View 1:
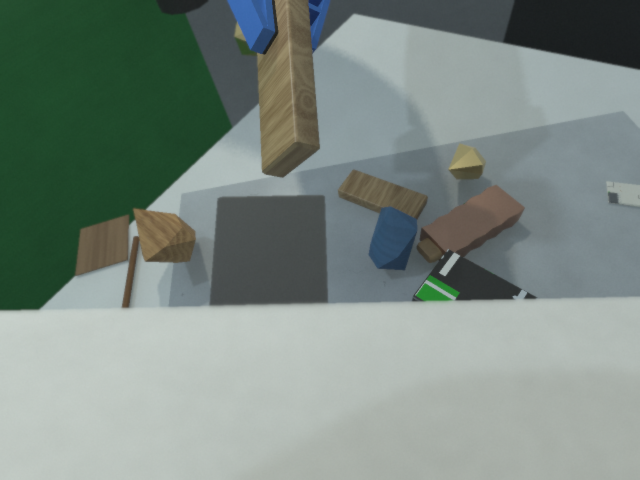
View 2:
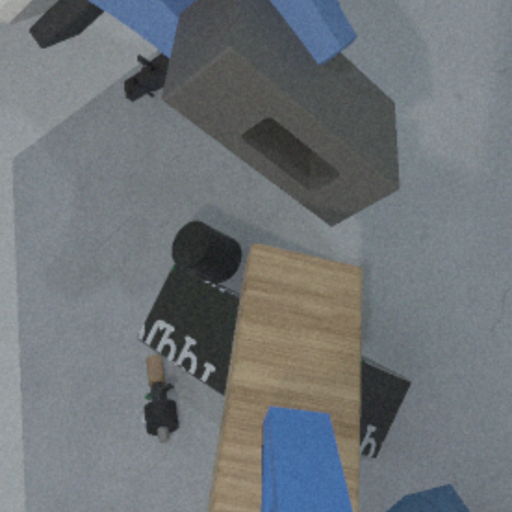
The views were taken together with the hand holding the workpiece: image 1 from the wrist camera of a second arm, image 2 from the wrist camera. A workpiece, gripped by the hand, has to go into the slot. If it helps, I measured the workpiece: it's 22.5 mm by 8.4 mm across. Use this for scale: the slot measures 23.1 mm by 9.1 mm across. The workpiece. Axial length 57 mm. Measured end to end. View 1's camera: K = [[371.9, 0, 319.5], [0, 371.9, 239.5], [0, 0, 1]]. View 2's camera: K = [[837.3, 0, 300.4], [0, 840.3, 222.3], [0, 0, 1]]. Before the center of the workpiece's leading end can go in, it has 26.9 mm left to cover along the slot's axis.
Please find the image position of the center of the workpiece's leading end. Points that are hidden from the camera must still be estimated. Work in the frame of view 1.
[289, 163]
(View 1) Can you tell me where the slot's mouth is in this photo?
[287, 242]
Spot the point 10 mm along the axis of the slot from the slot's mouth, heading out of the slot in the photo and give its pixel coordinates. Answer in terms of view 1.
[287, 208]
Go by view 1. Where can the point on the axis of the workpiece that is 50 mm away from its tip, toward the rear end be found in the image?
[281, 24]
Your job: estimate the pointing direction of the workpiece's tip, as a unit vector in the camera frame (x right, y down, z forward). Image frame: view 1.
[0.07, 0.97, -0.23]
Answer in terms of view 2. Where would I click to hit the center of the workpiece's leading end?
[303, 266]
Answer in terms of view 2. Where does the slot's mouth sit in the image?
[291, 156]
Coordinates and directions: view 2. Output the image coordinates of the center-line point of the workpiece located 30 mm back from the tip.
[292, 392]
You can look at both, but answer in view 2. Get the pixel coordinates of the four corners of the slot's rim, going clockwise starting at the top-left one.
[238, 136], [269, 115], [342, 174], [312, 193]
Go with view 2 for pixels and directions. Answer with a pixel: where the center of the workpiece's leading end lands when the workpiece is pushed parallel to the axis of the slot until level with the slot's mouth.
[307, 168]
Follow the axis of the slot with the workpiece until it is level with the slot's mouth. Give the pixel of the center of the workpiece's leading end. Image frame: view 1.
[289, 248]
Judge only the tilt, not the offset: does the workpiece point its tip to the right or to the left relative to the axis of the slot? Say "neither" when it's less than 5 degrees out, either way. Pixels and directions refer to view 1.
neither
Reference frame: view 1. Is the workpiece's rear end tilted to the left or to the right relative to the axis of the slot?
Left
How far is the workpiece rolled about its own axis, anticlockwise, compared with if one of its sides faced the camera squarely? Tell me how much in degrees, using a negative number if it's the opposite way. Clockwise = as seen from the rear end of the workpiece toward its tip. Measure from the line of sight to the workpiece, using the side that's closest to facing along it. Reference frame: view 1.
30
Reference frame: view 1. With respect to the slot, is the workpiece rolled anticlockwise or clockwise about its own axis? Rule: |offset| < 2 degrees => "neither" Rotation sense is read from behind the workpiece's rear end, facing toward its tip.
Anticlockwise
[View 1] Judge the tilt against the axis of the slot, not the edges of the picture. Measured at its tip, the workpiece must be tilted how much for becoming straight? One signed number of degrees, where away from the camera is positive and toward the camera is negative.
-5°
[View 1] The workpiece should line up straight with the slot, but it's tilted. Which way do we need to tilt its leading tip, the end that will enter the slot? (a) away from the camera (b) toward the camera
b
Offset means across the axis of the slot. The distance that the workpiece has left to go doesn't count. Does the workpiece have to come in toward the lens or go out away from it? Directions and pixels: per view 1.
in
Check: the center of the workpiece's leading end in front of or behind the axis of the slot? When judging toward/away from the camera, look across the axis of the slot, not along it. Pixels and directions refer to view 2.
Behind
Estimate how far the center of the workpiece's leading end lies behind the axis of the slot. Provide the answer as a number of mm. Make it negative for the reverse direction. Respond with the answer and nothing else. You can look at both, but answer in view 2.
4
